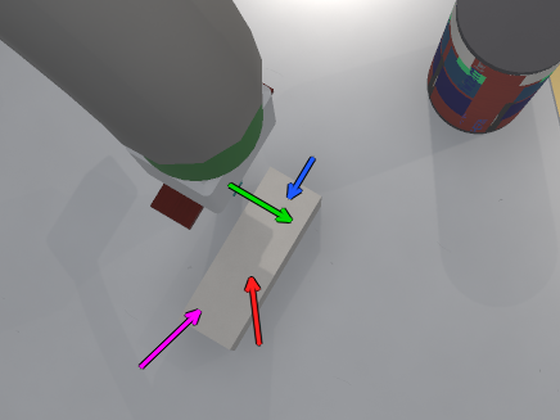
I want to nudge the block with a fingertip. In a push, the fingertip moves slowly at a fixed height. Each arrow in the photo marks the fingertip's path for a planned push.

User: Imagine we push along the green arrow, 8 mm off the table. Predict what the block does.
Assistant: It slides, and turns clockwise by about 25° (seen from above).
